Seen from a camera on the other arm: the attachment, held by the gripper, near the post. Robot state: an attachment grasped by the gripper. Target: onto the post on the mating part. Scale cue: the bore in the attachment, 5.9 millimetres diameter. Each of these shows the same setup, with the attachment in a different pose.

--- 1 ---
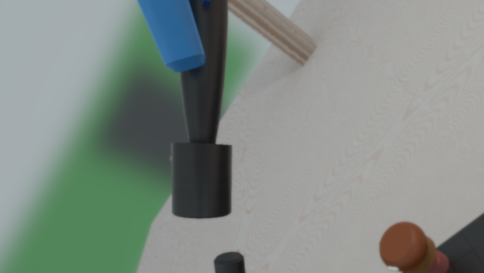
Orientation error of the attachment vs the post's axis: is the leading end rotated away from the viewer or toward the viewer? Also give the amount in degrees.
3.0° toward
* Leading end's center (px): [202, 213]

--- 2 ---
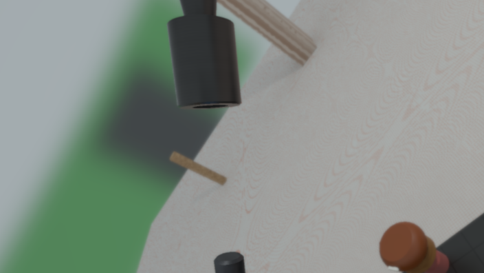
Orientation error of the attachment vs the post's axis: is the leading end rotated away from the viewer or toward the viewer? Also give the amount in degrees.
0.3° toward
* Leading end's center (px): [210, 106]

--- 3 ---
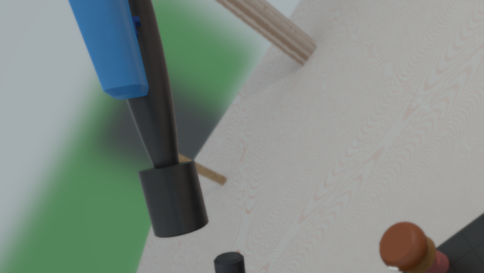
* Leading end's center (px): [182, 228]

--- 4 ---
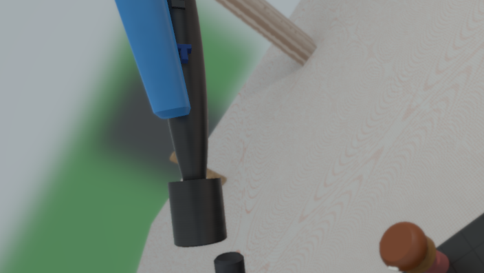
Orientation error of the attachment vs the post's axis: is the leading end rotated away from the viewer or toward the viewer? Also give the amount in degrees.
7.8° toward
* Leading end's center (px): [201, 241]

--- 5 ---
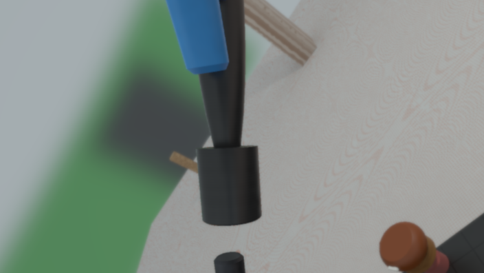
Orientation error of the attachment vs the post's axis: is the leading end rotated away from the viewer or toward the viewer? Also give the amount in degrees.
0.1° toward
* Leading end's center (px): [232, 218]

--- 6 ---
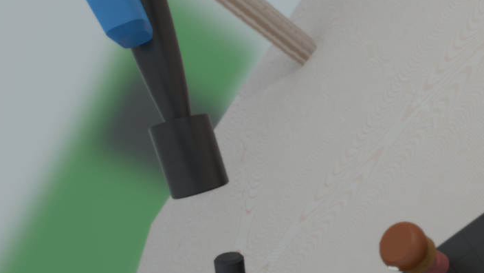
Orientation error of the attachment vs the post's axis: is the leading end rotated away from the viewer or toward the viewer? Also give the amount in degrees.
4.0° toward
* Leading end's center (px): [201, 190]

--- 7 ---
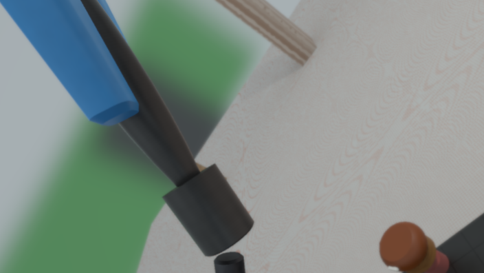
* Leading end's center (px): [230, 238]

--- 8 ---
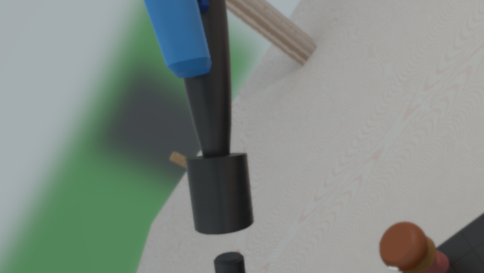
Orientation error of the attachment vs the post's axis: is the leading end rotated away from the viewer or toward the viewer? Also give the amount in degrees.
0.0°
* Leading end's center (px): [224, 225]
